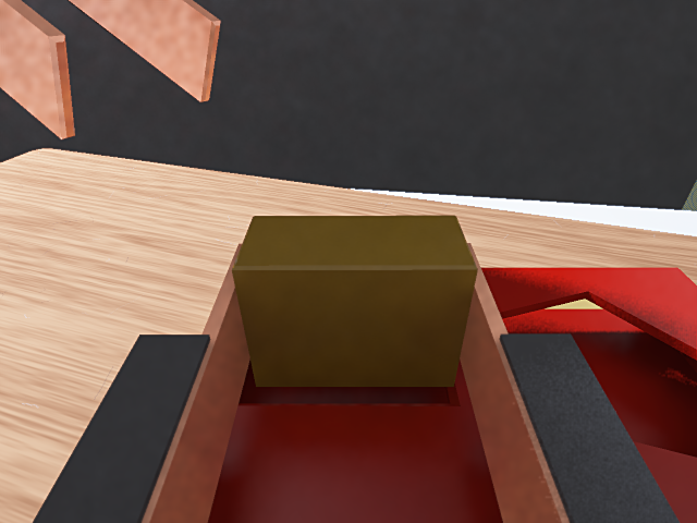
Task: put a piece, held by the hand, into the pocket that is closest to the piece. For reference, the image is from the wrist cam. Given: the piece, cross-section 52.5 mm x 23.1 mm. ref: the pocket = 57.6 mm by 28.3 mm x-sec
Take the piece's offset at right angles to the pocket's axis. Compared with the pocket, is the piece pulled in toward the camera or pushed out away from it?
Pushed out
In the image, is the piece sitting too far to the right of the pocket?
Yes
